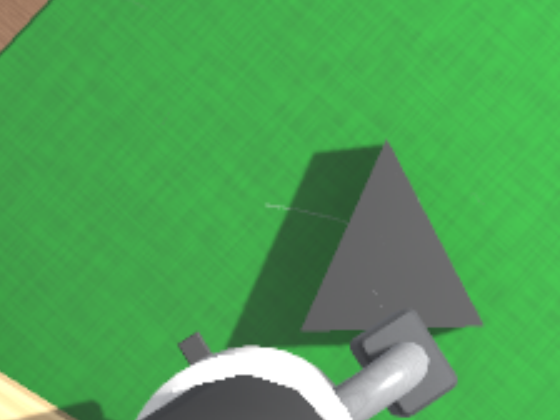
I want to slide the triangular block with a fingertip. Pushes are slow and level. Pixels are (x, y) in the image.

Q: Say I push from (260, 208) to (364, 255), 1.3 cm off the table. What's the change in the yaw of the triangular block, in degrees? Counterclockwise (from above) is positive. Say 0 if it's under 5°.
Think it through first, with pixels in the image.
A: In the image, it goes mostly right.
The center of mass is at (389, 264).
The push's line passes through the center of mass.
Pushing right, through the center of mass, slides it with almost no turn.
Answer: 0
